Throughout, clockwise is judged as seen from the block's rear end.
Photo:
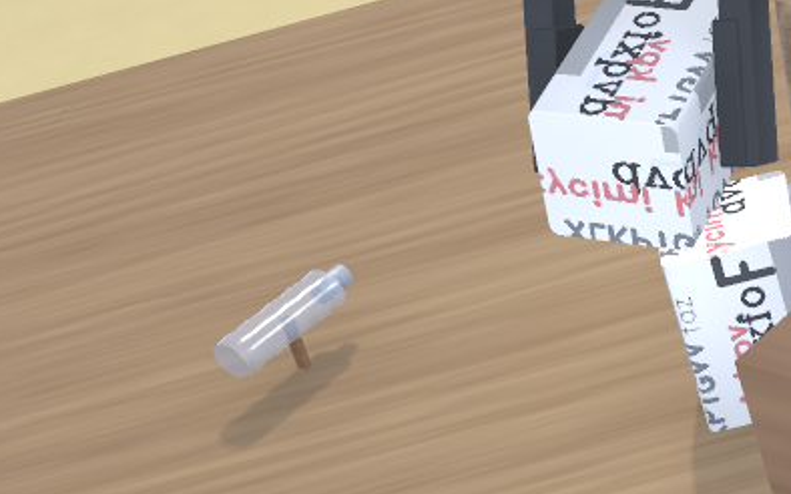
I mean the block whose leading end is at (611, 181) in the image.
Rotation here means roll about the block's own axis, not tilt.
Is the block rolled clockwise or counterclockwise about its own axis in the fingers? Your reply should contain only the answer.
Counterclockwise
